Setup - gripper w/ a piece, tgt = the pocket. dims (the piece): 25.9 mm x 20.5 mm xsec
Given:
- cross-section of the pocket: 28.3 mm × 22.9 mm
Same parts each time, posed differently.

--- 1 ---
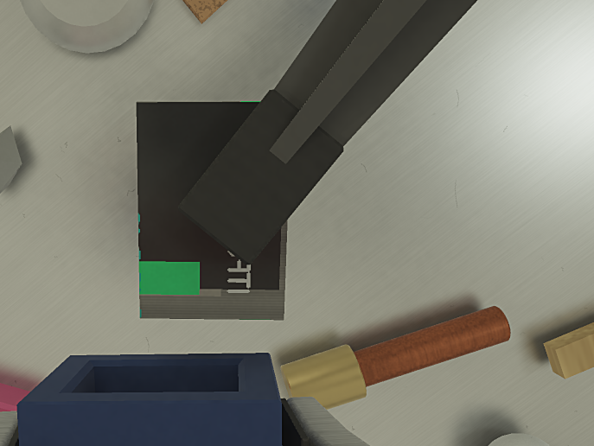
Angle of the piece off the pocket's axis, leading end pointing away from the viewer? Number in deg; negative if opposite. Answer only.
6

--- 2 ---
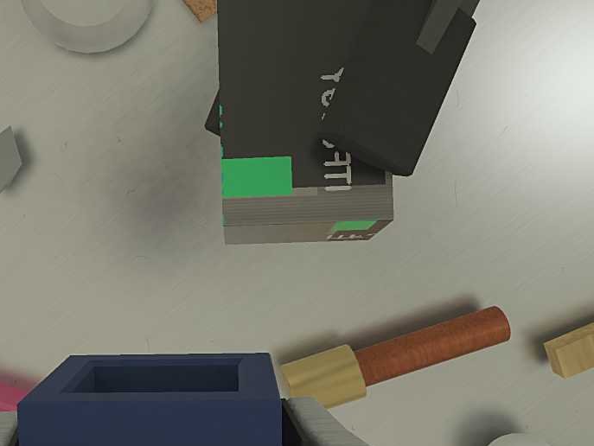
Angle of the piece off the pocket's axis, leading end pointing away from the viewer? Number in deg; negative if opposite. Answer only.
-11

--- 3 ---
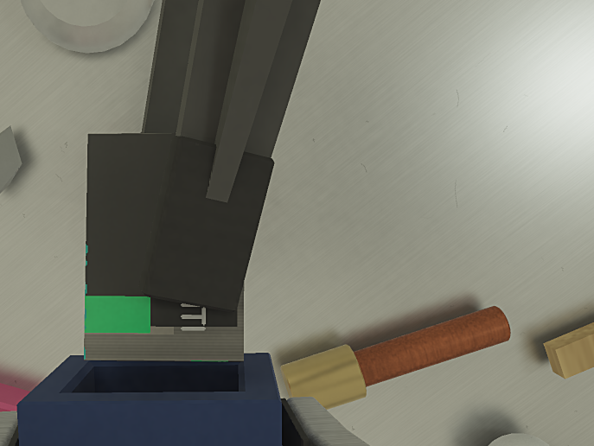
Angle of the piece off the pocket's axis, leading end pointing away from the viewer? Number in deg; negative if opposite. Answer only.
-13

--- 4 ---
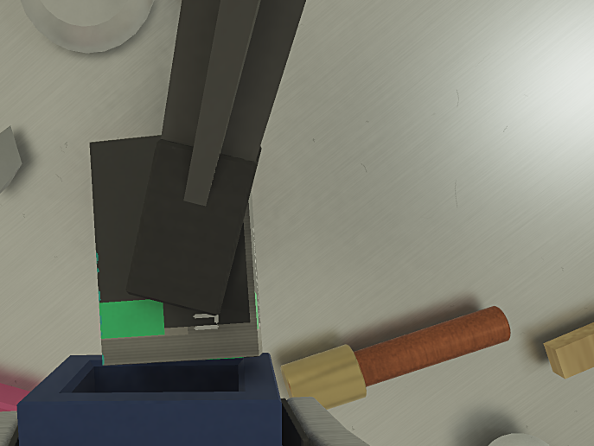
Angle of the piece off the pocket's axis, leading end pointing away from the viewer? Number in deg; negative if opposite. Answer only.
-11
